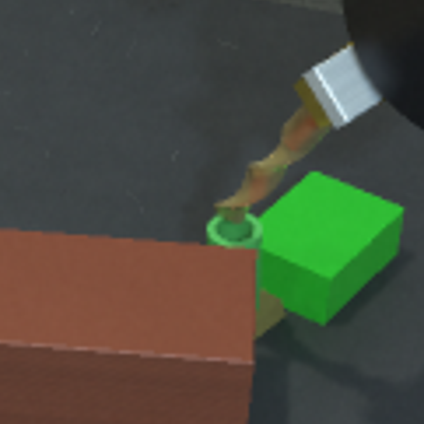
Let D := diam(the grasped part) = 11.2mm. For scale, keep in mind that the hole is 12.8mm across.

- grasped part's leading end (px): [228, 213]
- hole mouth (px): [234, 228]
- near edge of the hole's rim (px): [234, 241]
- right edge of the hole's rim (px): [254, 229]
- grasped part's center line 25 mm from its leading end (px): [260, 178]
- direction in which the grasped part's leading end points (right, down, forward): [-0.34, 0.39, 0.85]
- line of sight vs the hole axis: 49°
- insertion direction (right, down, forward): [0.03, 0.73, 0.69]
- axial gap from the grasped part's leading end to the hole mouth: 1.0 cm
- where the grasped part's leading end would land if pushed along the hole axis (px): [227, 235]
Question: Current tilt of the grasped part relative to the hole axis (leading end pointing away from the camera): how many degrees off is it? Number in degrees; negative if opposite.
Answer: 21
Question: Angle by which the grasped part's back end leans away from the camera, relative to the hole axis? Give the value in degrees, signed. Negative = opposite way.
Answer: -21
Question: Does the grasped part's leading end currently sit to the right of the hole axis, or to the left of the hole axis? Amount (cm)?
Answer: 0.2 cm left
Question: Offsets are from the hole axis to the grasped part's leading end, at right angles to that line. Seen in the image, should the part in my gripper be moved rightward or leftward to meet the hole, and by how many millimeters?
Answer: Rightward, 2 mm
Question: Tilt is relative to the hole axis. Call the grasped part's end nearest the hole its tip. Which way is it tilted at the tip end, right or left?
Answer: left
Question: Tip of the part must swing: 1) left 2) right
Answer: 2
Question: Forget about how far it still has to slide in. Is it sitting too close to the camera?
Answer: Yes
